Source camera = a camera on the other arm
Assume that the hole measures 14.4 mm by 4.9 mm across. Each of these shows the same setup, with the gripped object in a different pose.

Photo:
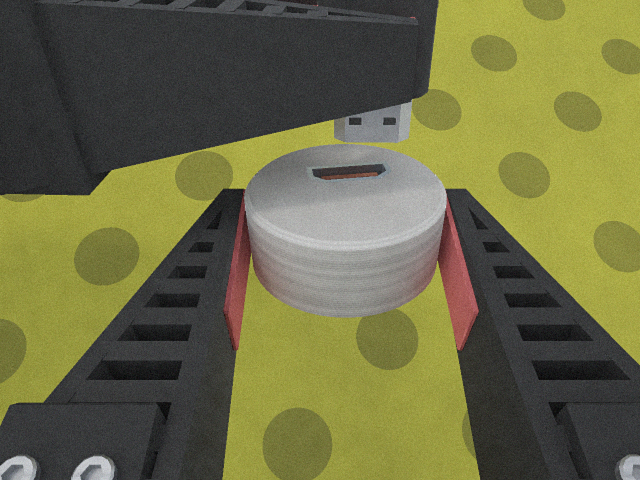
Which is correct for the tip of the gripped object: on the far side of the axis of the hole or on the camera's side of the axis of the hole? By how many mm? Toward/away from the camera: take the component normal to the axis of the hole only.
1.1 mm to the far side
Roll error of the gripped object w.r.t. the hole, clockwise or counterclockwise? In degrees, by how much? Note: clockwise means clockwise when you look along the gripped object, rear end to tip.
10° clockwise
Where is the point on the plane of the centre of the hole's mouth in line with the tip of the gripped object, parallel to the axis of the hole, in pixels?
[369, 169]

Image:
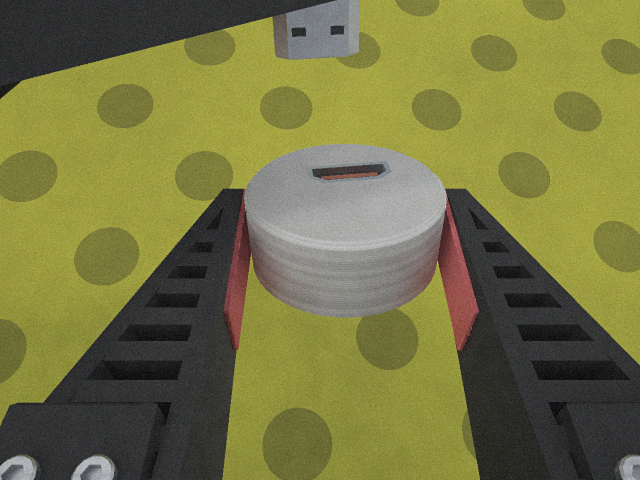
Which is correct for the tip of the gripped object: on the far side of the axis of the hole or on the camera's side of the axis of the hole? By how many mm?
0.6 mm to the camera's side
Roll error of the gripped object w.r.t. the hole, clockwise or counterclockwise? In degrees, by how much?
0°
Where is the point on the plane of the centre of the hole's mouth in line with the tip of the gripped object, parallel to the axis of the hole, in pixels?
[320, 174]
